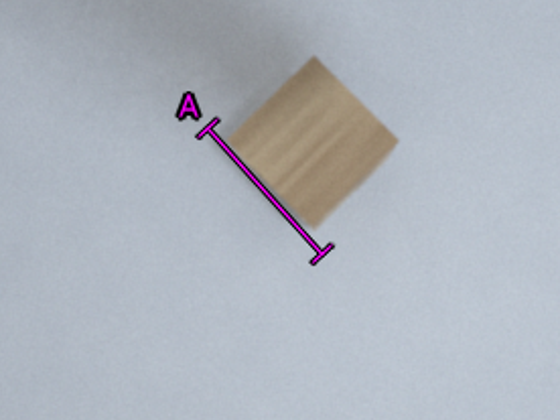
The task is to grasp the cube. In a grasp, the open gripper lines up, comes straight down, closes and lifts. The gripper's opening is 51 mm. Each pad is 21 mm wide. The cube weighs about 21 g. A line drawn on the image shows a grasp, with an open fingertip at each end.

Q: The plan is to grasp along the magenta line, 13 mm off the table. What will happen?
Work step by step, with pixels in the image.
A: Open fingertips: (207, 128) and (322, 254)
Way in: clear.
The fingers overlap it by 20 mm from their tips.
Width at the pads: 32 mm
Once gripped, the pads press on it head-on.
Weight: about 21 g
Center of mass: (314, 150), 15 mm horizontally from the middle of where it's gripped
The pads can hold that.
Answer: It's held firmly, and lifts cleanly.
